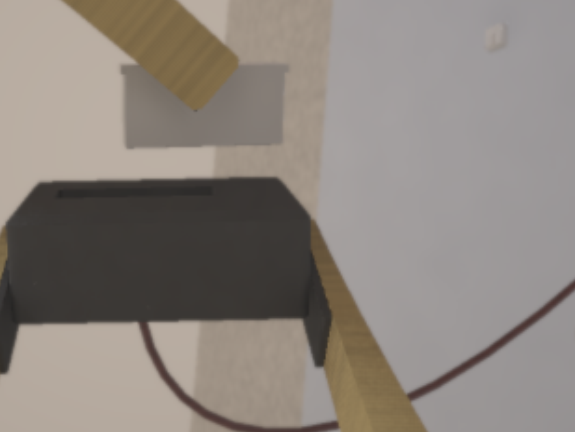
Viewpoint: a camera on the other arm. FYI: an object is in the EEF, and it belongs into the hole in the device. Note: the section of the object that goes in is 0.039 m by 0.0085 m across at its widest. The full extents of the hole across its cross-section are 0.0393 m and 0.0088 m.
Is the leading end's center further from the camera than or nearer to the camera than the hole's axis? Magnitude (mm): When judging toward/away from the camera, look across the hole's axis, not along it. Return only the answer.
2.4 mm further
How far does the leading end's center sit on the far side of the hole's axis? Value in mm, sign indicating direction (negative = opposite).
2.4
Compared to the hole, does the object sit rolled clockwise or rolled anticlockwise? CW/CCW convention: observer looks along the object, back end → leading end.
anticlockwise
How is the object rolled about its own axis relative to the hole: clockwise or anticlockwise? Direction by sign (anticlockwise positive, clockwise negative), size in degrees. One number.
8
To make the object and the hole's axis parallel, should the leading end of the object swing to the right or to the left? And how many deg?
1° right
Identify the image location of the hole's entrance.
(135, 192)
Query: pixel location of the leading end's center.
(202, 143)
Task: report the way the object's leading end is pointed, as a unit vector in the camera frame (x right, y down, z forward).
[0.00, 0.98, 0.19]
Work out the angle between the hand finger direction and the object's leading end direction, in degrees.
49
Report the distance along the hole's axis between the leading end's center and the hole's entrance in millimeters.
11.5 mm
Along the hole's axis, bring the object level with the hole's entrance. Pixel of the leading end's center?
(202, 188)
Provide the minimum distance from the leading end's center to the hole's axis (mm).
16.9
